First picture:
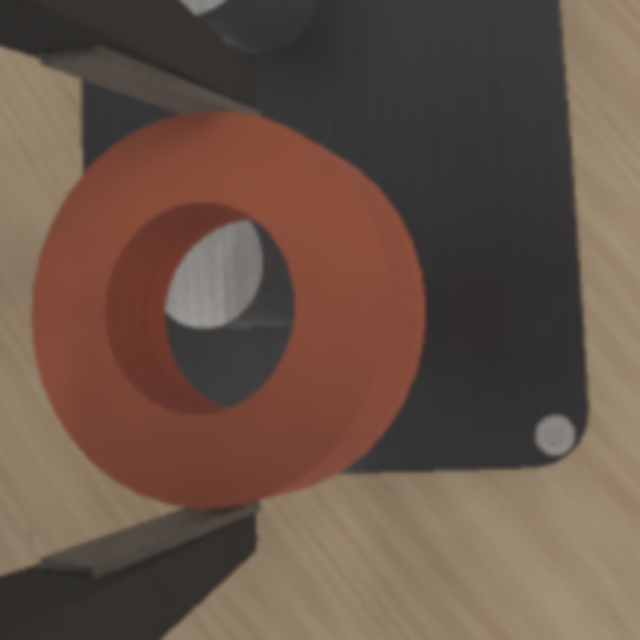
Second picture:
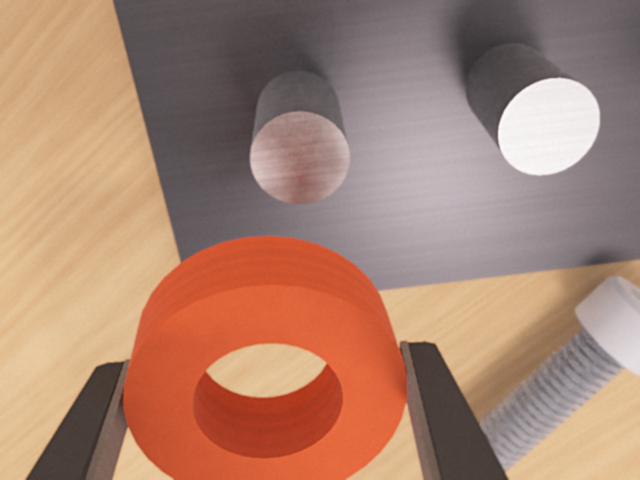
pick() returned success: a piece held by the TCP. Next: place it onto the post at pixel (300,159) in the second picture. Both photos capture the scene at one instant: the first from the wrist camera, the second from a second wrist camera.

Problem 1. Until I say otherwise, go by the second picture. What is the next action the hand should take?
Swing the piece's rear end 4 degrees to the left, pivoting on its leading end. Shift the piece 5.7 mm to the right and 22.0 mm nearer to the camera. Then guide it straight on.
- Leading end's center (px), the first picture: (250, 315)
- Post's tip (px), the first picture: (203, 263)
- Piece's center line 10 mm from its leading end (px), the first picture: (214, 310)
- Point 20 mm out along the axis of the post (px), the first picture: (139, 257)
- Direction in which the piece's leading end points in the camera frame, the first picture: [0.24, 0.06, 0.97]
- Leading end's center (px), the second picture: (265, 345)
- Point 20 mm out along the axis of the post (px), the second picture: (301, 204)
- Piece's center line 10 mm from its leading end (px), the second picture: (267, 384)
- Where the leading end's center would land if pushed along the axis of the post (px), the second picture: (270, 255)
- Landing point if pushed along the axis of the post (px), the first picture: (335, 314)
